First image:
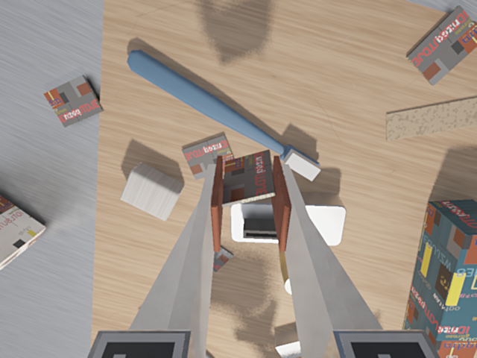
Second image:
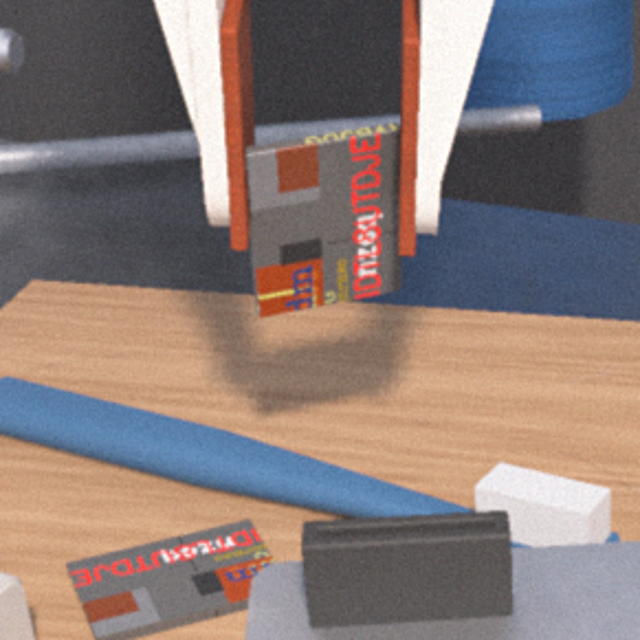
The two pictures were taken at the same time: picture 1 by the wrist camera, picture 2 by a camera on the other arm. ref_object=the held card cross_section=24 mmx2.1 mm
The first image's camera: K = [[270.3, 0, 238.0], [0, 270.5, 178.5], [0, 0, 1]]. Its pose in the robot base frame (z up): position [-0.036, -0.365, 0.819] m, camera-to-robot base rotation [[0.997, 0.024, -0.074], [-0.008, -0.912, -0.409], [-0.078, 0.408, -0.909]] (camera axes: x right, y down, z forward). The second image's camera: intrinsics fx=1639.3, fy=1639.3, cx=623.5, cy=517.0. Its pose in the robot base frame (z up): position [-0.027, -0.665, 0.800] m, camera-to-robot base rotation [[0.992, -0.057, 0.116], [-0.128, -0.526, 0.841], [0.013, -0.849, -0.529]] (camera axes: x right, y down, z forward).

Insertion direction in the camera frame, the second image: [-0.01, 0.85, 0.53]
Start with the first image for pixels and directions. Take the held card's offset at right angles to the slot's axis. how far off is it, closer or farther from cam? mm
closer, 56 mm
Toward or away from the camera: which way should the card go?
Away from the camera
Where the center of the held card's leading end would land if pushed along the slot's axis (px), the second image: [334, 354]
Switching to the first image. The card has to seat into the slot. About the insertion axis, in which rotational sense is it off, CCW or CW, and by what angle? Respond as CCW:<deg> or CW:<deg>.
CCW:18
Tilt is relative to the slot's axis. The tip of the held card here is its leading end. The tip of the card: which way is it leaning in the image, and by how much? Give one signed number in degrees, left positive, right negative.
3°
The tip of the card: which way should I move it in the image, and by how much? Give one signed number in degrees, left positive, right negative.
-3°
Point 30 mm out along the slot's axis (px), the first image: [265, 269]
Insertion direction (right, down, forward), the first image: [0.08, -0.41, 0.91]
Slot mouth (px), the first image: [265, 235]
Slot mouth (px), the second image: [406, 527]
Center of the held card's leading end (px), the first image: [247, 156]
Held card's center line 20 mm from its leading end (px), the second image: [325, 202]
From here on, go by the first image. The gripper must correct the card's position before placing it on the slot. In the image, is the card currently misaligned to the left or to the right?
To the left
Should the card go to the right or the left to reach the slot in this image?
The right
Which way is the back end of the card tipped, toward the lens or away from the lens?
Away from the lens
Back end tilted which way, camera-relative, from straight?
Away from the camera.
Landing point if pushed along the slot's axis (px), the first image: [248, 150]
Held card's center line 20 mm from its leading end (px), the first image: [247, 181]
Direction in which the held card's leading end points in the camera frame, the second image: [-0.10, 0.67, 0.74]
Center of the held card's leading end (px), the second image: [329, 300]
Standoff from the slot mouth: 10 mm
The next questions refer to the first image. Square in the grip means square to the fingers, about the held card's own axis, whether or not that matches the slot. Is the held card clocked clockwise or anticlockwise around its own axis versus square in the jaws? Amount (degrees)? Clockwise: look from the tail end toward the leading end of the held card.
Anticlockwise, 19°
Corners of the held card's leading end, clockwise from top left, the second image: [256, 311], [396, 283], [400, 290], [259, 319]
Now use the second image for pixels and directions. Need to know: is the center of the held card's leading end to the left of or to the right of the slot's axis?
Left
